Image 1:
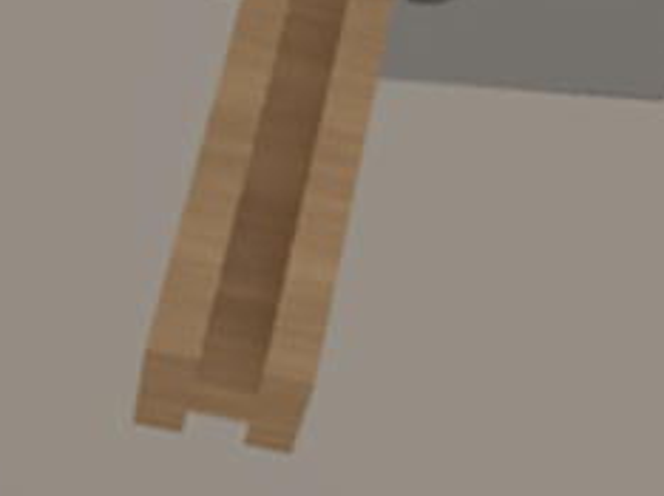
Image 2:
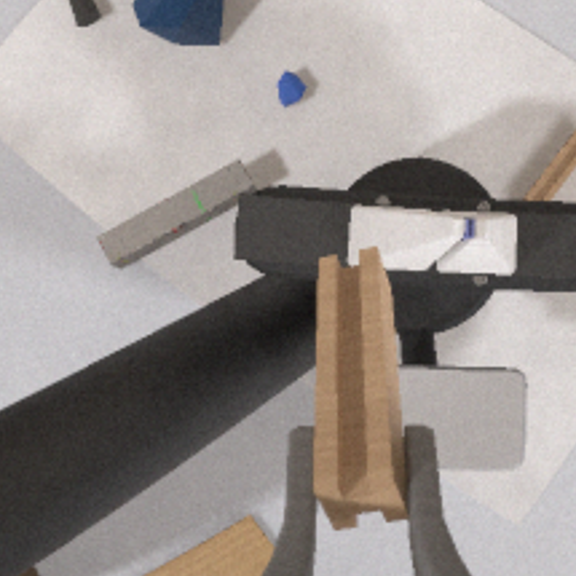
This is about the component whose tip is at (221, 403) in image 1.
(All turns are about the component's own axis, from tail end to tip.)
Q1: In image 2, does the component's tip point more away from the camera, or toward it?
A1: away
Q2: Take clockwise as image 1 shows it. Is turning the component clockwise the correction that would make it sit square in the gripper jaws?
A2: no
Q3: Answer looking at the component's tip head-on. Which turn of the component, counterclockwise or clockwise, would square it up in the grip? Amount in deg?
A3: 15° counterclockwise
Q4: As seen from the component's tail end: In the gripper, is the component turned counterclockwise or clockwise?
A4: counterclockwise
